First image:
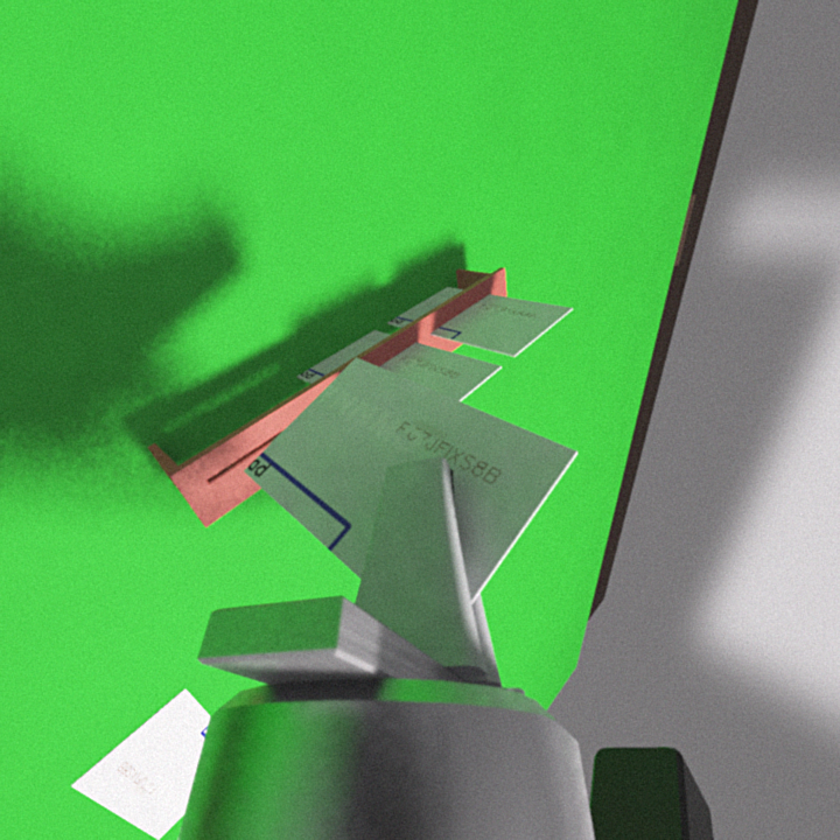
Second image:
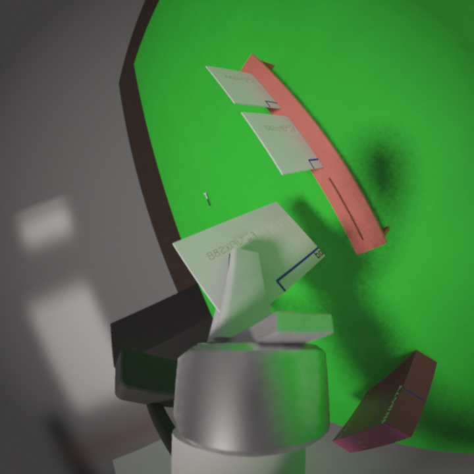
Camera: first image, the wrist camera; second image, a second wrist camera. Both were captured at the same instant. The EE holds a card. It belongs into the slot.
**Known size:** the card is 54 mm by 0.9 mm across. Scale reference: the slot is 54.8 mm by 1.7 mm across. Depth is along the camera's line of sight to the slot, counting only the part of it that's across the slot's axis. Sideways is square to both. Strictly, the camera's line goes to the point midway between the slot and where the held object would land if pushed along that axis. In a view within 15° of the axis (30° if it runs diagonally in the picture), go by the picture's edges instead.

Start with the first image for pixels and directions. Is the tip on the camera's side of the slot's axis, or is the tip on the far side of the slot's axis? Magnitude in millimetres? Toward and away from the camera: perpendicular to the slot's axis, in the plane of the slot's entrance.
Camera's side, 19.3 mm
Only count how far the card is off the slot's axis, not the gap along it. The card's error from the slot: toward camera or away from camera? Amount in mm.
Toward camera, 19.3 mm.
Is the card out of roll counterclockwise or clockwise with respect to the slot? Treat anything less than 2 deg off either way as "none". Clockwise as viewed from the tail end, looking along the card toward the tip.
Counterclockwise
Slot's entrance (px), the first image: (269, 441)
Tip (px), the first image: (303, 411)
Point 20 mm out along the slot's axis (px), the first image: (296, 459)
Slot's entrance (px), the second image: (346, 208)
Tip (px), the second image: (300, 228)
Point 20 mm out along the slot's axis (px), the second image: (336, 215)
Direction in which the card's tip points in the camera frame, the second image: [0.73, -0.33, 0.60]
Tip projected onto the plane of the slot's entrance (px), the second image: (321, 216)
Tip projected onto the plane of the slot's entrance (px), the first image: (255, 386)
